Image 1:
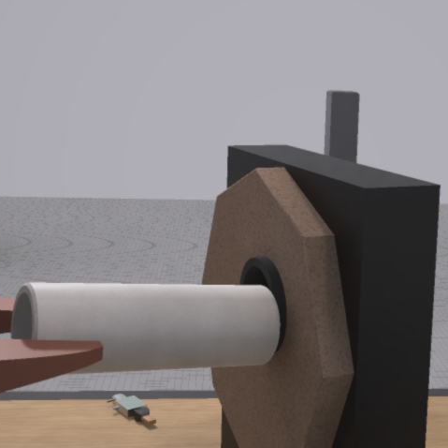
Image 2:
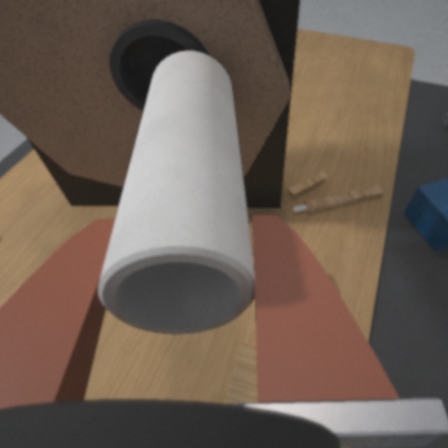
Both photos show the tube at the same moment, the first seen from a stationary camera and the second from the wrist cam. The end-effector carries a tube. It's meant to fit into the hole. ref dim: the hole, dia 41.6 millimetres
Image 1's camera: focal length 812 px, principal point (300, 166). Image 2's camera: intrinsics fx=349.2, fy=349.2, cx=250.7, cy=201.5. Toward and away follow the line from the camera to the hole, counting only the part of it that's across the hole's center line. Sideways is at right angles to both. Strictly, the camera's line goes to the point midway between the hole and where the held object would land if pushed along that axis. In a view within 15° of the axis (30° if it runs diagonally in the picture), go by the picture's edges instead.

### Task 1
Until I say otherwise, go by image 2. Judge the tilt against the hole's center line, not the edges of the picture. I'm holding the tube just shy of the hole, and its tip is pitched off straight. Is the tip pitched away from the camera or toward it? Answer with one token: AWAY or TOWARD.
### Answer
AWAY
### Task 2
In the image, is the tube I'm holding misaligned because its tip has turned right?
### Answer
No
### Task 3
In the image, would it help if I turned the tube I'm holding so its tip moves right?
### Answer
Yes
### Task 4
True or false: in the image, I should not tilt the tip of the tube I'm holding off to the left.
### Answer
True
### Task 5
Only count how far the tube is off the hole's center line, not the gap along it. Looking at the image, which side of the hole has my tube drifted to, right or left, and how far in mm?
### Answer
Right, 15.7 mm
